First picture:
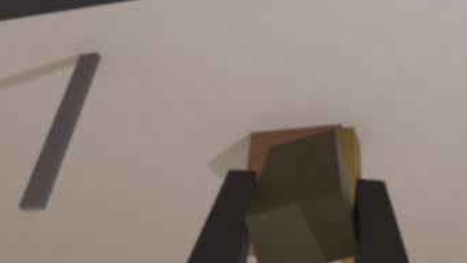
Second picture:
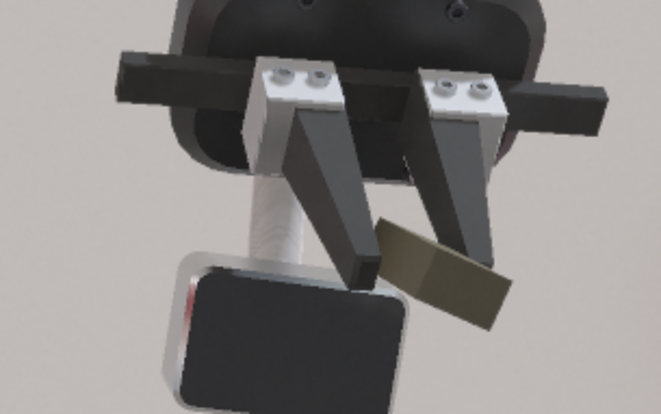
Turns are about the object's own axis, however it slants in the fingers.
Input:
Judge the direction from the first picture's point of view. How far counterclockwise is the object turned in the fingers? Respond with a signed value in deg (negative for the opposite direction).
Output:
+20

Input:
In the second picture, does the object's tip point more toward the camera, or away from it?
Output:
Toward

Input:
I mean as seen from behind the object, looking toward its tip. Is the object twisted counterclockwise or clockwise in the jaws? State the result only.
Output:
Counterclockwise

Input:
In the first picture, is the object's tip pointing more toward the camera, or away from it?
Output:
Away

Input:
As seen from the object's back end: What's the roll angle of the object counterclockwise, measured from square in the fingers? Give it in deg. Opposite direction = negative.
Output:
+20

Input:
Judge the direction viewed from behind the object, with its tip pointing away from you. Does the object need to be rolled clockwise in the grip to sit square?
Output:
Yes
